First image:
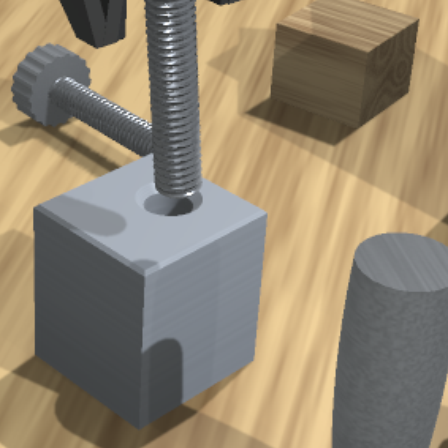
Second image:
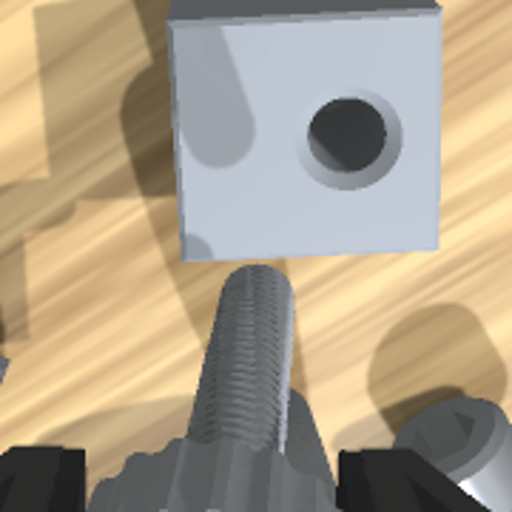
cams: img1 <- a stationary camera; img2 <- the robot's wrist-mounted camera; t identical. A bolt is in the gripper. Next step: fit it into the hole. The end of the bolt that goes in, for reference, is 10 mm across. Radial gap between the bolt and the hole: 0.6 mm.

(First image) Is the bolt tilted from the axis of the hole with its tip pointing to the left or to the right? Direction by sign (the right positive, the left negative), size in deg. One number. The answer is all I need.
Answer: 5
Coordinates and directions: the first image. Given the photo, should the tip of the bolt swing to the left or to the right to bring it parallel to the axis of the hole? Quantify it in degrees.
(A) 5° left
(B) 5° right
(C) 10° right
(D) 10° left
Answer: A
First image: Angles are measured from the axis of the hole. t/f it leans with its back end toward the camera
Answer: true
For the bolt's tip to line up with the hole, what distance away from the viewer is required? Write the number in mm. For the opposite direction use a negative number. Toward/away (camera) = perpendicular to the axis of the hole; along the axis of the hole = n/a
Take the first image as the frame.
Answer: 21.2
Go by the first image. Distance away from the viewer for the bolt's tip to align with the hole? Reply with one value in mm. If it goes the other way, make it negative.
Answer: 21.2
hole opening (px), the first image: [168, 197]
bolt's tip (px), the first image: [178, 185]
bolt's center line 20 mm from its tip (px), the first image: [174, 103]
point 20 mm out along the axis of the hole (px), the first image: [172, 120]
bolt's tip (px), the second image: [257, 296]
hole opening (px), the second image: [348, 139]
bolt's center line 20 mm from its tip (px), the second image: [246, 372]
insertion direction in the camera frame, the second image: [0.01, -0.29, 0.96]
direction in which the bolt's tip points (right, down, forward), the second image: [0.11, -0.29, 0.95]
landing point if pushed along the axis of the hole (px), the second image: [253, 249]
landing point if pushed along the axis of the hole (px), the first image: [174, 250]
